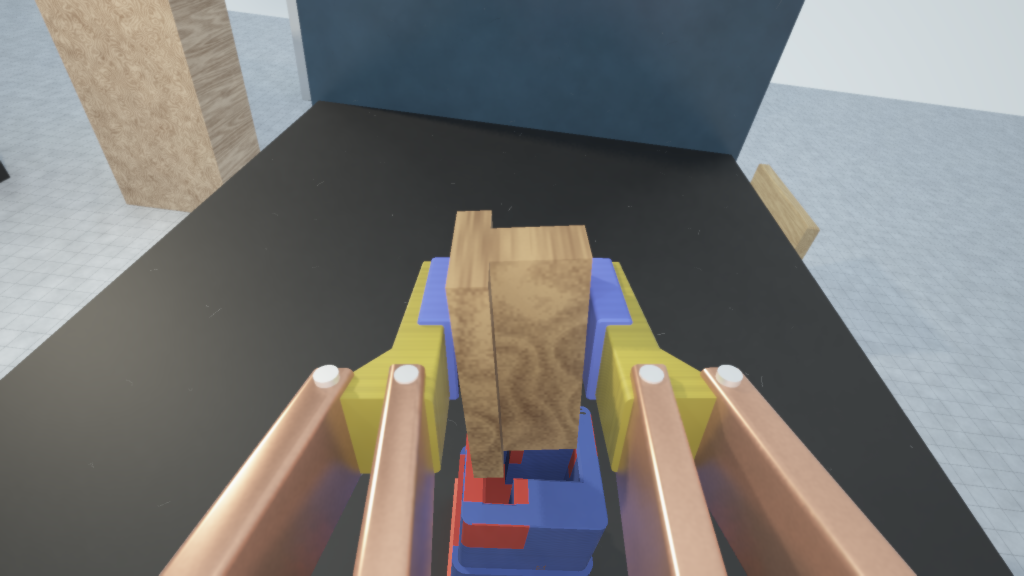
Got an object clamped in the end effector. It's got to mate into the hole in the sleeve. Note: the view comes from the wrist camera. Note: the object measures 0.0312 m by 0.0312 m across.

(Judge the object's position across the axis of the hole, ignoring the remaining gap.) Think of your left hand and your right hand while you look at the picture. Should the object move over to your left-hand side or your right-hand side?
It should move over to the right-hand side.
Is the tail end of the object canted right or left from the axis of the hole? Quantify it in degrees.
8 degrees left
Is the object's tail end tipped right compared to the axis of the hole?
No
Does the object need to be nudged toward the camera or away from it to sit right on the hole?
Away from it
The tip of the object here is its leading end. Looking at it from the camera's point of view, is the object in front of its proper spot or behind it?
front
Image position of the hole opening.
(532, 458)
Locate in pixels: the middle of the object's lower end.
(525, 431)
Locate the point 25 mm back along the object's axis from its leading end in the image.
(523, 378)
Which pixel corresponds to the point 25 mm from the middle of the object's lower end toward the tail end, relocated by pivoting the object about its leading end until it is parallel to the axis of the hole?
(536, 380)
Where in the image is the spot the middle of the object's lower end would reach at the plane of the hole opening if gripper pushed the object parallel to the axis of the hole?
(519, 460)
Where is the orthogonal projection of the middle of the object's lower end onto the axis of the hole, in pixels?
(540, 428)
